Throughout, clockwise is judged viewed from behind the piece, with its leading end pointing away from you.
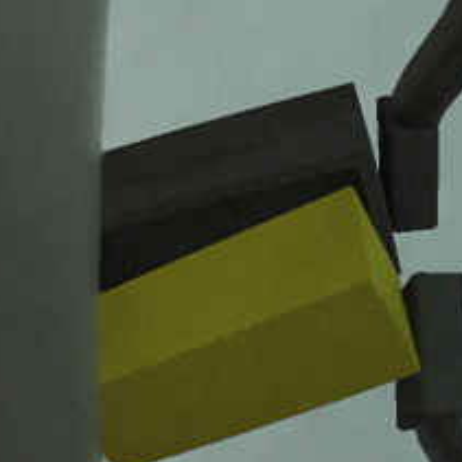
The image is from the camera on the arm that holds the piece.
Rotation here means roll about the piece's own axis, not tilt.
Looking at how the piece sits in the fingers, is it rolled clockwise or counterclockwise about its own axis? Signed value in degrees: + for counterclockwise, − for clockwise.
30
